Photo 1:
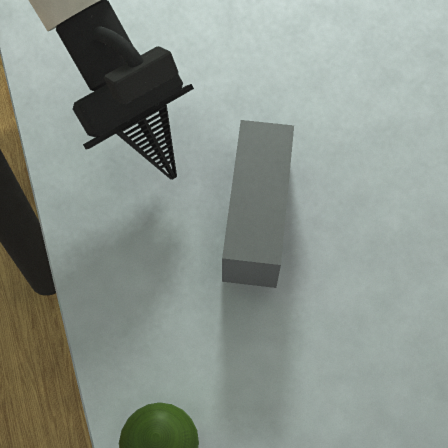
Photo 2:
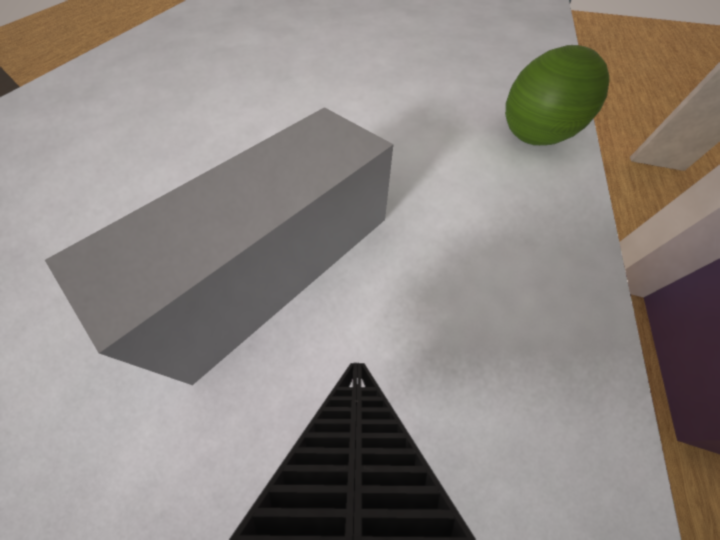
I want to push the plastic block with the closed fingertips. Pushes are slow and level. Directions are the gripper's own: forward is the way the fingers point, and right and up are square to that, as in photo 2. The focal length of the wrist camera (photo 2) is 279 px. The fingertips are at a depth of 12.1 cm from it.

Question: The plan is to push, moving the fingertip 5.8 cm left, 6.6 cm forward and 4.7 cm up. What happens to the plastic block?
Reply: It slides along with almost no turn.

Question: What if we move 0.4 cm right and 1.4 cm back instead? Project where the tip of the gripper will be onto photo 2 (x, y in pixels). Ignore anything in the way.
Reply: (366, 395)

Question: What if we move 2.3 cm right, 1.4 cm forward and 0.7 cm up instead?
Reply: (405, 335)

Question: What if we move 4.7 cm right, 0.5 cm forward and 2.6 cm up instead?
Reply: (471, 311)
